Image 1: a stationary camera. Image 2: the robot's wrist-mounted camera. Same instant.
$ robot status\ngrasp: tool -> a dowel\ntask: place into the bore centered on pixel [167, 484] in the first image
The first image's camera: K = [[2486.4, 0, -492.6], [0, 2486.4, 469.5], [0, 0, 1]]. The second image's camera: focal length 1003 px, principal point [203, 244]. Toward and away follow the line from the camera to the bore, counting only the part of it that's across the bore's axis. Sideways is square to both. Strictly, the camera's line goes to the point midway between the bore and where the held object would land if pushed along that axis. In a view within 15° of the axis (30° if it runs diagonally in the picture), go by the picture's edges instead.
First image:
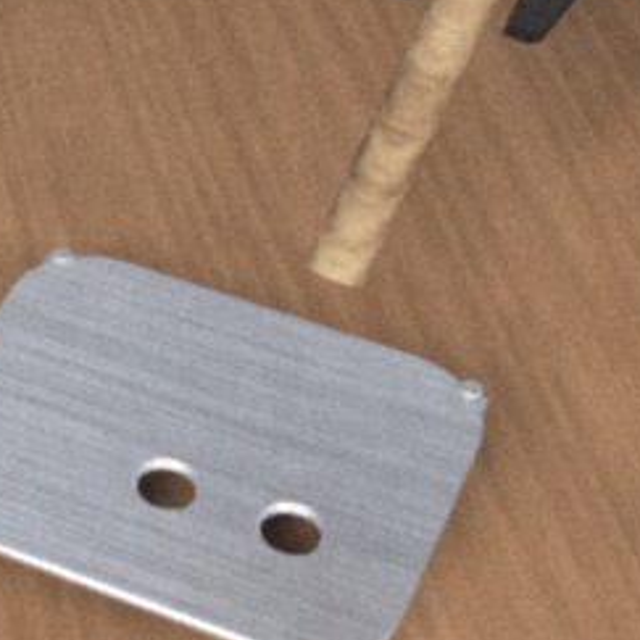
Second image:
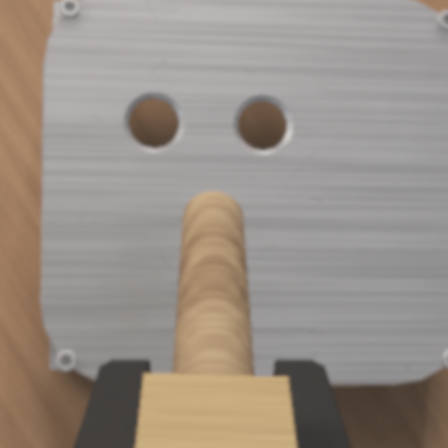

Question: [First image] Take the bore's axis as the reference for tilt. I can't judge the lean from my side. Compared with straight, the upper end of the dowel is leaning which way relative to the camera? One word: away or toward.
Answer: away
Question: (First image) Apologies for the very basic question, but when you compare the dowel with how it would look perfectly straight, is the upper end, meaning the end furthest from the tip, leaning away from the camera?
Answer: Yes
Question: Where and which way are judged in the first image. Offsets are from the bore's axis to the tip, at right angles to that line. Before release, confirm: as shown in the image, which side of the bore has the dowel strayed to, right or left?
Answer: Right
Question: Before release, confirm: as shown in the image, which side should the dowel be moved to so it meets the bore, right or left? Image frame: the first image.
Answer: Left
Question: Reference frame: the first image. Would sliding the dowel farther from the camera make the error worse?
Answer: Yes
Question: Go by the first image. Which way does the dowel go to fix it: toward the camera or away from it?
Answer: Toward the camera, 21.1 mm.
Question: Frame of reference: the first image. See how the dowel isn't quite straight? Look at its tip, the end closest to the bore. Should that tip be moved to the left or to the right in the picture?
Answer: Right
